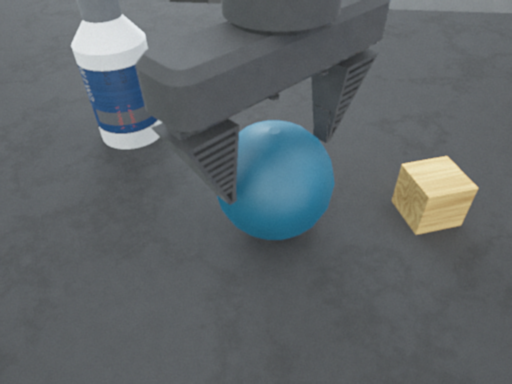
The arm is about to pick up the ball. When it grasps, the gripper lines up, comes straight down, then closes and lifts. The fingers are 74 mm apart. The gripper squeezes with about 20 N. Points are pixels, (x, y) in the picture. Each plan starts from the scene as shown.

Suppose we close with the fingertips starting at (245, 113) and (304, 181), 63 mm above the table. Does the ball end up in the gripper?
No.

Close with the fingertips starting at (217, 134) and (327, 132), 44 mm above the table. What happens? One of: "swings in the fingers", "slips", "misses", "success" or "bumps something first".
slips
